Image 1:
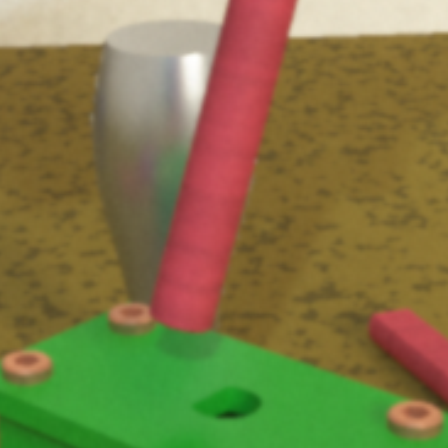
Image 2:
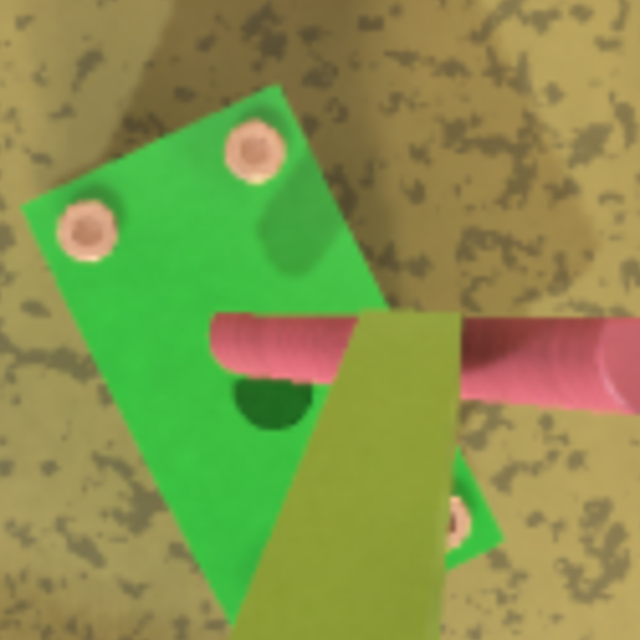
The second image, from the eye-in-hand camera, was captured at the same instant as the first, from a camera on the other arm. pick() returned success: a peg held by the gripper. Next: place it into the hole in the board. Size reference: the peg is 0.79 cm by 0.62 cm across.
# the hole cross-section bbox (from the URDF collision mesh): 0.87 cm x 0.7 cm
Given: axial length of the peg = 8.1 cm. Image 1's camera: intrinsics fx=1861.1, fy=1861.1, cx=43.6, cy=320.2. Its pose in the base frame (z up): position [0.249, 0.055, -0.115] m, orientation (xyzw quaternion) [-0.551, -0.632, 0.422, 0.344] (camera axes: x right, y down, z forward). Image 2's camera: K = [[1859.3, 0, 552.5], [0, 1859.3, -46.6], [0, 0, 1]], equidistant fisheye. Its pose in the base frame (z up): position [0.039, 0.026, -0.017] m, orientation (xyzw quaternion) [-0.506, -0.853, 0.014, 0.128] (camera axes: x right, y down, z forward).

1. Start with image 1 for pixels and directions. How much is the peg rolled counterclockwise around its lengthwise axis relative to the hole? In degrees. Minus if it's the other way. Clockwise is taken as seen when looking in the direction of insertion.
-28

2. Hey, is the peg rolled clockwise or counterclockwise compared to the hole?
Clockwise

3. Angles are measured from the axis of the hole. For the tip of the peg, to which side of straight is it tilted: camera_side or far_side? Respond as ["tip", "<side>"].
["tip", "camera_side"]

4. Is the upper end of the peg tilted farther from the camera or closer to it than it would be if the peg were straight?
farther

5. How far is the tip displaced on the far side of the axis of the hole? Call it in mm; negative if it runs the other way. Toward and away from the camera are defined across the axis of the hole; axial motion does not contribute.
4

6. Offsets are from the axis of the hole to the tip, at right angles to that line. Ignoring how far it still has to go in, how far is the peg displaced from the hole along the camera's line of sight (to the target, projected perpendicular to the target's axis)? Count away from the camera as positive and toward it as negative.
+4 mm

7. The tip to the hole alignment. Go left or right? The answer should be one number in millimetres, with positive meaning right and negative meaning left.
6
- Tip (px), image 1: [179, 322]
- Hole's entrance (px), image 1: [225, 402]
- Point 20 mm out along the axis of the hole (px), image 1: [227, 247]
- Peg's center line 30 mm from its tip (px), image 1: [241, 81]
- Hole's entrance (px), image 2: [273, 390]
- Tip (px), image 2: [244, 335]
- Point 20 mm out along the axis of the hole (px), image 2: [284, 406]
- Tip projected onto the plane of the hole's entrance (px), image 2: [241, 331]
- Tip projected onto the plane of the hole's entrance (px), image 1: [179, 386]

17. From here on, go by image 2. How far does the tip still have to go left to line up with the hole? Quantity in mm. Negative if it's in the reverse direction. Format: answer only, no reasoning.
-3

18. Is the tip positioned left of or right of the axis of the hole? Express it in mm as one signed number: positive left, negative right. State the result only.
3
